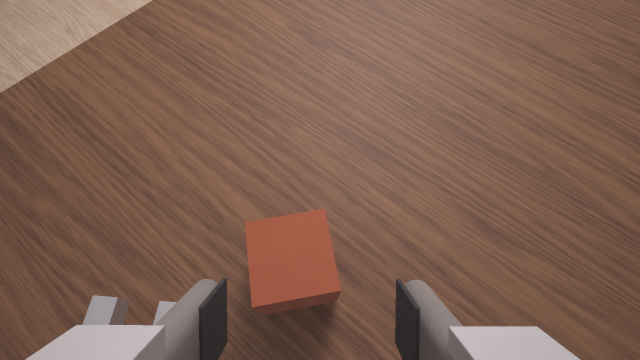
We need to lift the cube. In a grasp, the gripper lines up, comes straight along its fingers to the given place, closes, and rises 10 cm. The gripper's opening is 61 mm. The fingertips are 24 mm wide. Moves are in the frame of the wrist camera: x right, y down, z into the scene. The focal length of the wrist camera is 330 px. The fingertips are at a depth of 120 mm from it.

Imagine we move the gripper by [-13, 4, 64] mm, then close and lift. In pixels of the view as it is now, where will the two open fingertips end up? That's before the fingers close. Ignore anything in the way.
[235, 271] and [345, 271]

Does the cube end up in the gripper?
Yes
